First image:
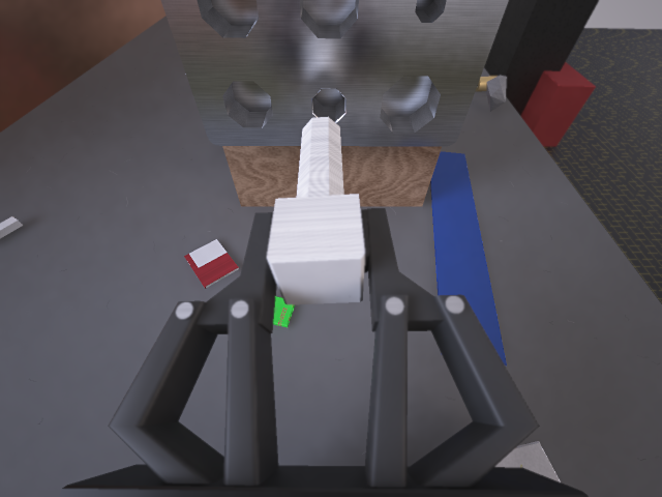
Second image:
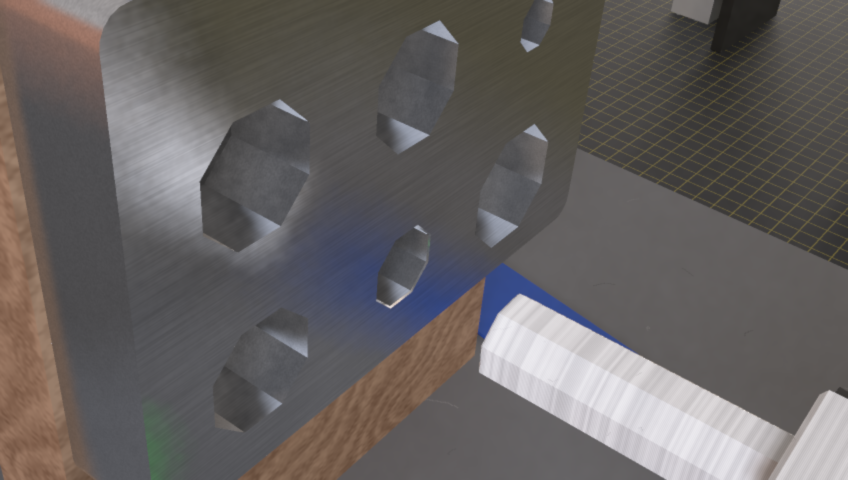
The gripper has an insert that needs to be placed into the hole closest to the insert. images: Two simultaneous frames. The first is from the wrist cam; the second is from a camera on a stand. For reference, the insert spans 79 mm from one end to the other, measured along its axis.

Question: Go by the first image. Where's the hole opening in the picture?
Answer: [329, 106]

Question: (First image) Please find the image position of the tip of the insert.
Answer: [321, 134]

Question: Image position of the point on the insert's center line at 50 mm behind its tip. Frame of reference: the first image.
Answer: [320, 212]

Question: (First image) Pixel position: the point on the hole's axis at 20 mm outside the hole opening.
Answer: [329, 126]

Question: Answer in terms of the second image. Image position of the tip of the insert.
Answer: [503, 334]

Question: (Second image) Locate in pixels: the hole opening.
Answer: [404, 267]

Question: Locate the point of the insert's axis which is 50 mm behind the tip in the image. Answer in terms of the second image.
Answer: [747, 466]

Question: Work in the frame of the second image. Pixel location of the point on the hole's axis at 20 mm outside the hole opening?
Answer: [483, 309]

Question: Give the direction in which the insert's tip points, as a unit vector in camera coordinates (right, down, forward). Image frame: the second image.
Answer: [-0.80, -0.41, 0.44]

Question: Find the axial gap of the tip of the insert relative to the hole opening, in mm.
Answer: 27 mm

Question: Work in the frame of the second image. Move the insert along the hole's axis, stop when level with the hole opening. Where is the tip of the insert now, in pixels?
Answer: [393, 275]

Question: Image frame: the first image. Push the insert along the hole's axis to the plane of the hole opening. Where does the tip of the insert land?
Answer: [322, 106]

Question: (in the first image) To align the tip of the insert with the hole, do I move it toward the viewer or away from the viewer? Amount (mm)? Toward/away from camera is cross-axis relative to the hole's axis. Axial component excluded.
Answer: 0 mm

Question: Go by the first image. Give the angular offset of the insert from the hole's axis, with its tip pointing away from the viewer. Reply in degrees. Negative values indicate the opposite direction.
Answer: -1.0

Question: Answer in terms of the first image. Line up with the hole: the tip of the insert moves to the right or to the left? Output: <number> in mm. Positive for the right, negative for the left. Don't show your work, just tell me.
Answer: +3

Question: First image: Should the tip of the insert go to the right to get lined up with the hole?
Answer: Yes

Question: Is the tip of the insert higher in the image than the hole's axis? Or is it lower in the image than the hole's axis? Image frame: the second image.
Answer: Lower

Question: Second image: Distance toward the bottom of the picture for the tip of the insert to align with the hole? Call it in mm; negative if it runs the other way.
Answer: -2
